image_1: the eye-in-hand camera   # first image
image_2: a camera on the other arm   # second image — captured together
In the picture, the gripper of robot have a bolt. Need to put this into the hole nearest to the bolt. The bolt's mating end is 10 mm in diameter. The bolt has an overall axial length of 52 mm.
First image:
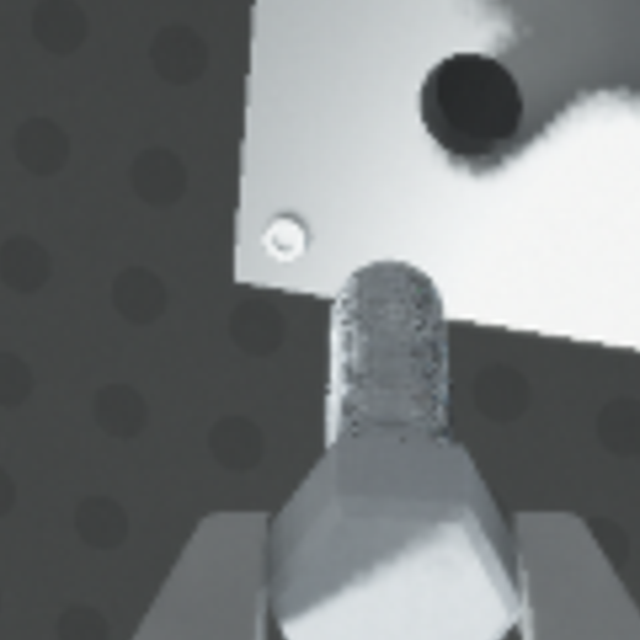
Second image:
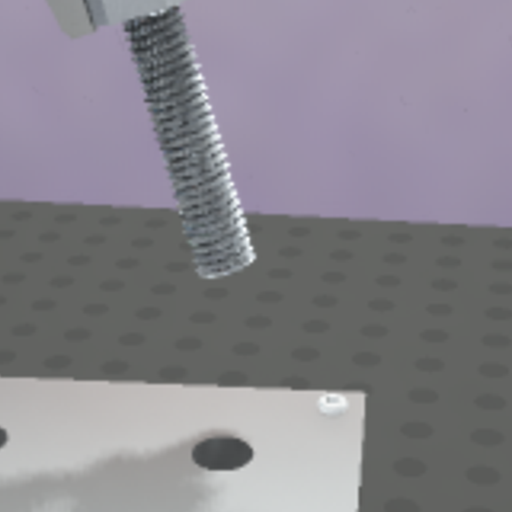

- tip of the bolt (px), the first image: (388, 308)
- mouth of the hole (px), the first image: (469, 104)
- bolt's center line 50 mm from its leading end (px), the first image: (392, 591)
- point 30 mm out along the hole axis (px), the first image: (394, 172)
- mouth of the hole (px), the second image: (222, 453)
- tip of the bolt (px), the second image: (226, 266)
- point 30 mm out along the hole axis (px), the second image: (217, 291)
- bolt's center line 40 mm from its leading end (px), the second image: (154, 25)
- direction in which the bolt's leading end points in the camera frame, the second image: [0.30, 0.88, 0.36]
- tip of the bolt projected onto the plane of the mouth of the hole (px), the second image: (230, 413)
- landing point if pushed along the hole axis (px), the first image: (459, 230)
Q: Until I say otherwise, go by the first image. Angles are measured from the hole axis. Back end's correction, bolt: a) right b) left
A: b
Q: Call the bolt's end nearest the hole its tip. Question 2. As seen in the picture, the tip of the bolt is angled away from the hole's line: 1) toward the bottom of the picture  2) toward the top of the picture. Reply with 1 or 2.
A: 2
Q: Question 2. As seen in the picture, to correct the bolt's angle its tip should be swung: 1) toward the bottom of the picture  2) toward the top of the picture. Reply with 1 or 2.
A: 1
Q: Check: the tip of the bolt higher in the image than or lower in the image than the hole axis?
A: lower
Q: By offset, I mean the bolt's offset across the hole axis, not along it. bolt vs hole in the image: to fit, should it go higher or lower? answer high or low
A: high
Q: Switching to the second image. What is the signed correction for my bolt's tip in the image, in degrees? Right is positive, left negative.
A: -14°
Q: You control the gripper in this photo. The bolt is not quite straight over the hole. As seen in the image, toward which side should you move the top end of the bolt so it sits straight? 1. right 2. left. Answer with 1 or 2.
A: 1
